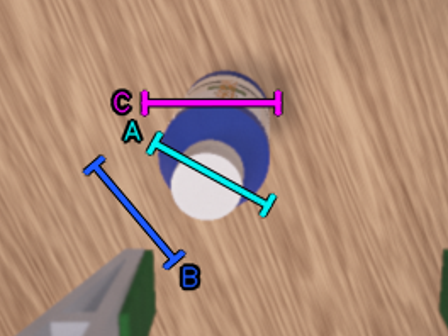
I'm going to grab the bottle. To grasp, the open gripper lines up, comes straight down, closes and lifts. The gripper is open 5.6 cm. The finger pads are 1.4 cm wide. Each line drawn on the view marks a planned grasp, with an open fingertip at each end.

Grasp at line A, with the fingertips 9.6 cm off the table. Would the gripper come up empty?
No.
